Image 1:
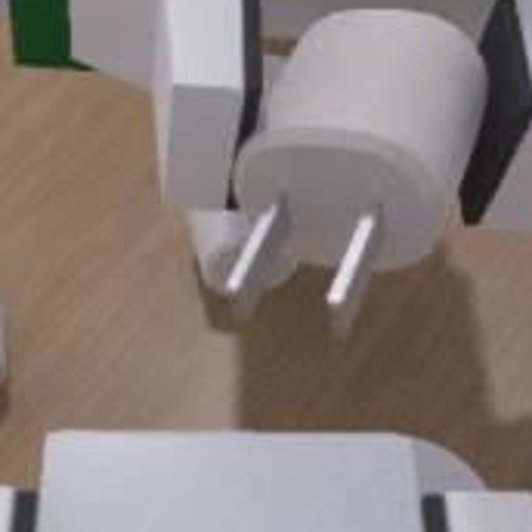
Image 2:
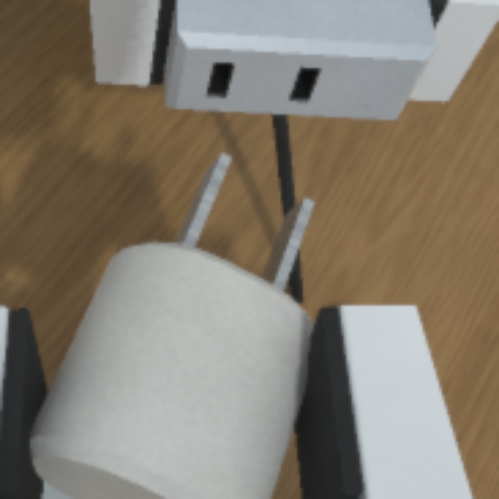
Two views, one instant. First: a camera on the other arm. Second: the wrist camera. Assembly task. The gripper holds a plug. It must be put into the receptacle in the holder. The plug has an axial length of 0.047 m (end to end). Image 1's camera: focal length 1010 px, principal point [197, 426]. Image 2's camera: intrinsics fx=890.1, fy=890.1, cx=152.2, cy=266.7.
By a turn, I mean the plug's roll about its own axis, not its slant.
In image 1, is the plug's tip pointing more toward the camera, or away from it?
toward
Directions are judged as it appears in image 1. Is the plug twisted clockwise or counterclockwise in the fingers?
counterclockwise
